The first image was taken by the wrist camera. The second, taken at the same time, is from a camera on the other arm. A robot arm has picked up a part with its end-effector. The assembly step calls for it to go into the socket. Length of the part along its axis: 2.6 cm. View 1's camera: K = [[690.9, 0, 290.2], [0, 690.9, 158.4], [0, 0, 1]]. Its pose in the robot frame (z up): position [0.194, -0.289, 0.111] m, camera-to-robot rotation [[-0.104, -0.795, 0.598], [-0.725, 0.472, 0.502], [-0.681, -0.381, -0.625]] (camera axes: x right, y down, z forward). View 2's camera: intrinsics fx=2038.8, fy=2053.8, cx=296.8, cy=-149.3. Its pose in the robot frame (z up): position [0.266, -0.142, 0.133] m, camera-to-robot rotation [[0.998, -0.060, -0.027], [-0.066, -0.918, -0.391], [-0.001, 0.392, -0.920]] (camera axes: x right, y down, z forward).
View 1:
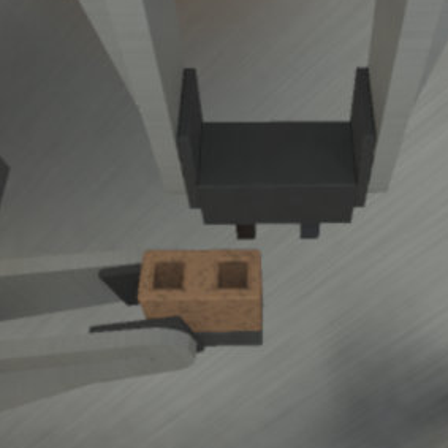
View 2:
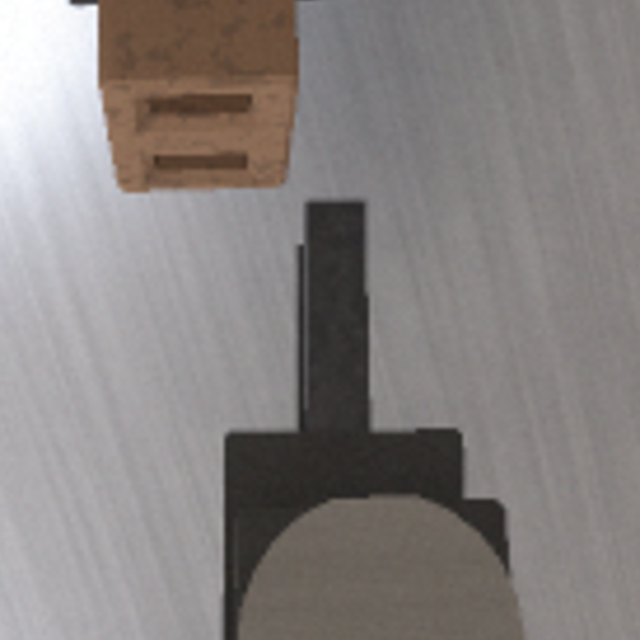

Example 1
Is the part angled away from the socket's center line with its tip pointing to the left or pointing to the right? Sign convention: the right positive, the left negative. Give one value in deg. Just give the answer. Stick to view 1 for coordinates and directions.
0

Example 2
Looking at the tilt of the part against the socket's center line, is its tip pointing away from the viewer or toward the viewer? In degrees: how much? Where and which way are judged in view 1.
away, 2 degrees

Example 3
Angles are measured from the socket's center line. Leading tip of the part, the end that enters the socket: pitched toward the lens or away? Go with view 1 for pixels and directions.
Away

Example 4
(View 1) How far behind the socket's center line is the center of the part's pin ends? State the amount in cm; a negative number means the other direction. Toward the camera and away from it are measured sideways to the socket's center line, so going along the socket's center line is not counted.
+0.6
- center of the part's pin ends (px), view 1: (278, 230)
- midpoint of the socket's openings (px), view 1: (200, 273)
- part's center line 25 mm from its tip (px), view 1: (276, 155)
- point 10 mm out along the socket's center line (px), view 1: (195, 246)
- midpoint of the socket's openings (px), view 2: (201, 143)
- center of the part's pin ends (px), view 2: (328, 229)
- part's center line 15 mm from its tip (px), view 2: (332, 479)
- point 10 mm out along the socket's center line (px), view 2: (205, 322)
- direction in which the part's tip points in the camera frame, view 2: [-0.01, -0.92, 0.40]
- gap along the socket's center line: 0.2 cm
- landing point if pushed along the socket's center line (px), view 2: (327, 199)
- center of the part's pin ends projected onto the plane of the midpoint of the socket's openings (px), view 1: (278, 235)
